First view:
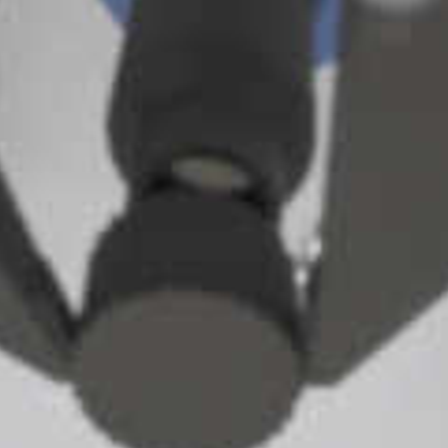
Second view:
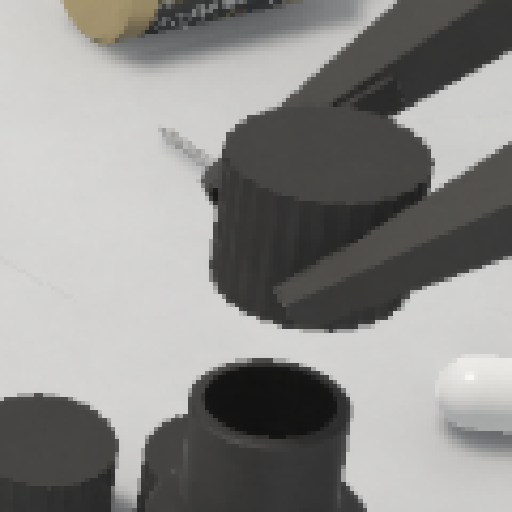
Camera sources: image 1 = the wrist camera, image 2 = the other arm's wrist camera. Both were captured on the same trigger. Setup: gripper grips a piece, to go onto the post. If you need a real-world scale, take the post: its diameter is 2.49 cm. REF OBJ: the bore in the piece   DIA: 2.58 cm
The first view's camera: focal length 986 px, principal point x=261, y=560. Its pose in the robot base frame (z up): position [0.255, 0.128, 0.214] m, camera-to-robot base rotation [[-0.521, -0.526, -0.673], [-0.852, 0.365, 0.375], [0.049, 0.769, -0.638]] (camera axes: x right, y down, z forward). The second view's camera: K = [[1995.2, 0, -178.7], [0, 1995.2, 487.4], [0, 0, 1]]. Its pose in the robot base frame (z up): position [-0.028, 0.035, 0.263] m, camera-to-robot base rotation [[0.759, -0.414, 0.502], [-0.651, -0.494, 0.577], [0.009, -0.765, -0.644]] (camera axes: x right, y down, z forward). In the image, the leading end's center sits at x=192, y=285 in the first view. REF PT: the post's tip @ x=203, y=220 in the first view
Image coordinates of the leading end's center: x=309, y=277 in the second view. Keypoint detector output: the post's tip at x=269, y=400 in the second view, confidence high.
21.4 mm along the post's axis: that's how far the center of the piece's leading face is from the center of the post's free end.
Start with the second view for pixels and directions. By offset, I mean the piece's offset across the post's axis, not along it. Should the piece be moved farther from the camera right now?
No
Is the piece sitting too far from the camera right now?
Yes
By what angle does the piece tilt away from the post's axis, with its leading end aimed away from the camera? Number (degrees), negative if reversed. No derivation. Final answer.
1
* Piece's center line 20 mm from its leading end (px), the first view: x=187, y=382
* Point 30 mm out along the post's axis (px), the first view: x=190, y=349
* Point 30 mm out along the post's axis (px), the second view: x=288, y=229
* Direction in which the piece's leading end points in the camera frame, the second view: [0.02, 0.79, 0.62]
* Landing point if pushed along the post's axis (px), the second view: x=295, y=397
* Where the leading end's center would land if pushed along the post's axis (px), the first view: x=201, y=197
